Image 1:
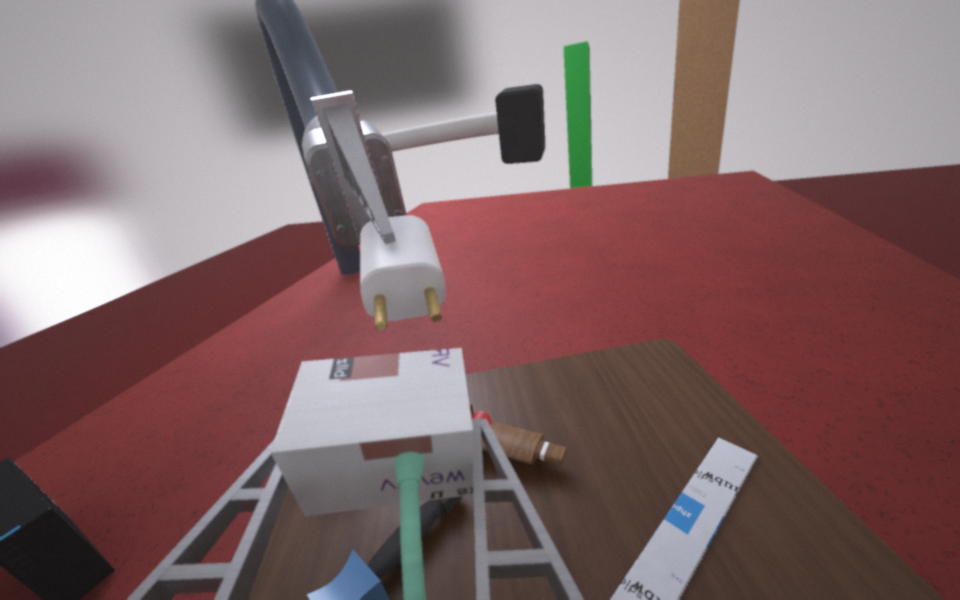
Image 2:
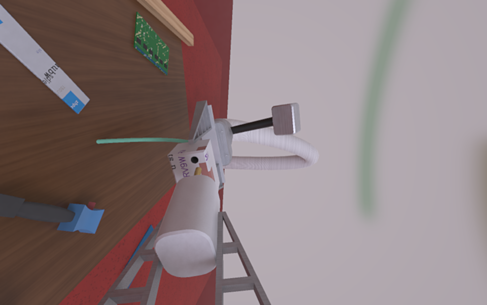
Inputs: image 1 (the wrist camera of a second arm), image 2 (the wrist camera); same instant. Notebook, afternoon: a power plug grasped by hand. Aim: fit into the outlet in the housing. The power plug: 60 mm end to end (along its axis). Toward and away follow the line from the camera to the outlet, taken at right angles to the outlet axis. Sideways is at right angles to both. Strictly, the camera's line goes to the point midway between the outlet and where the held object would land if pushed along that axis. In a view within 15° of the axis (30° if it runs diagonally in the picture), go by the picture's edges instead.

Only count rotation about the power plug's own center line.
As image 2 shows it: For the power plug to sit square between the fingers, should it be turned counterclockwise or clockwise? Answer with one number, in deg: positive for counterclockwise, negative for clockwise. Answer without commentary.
-6
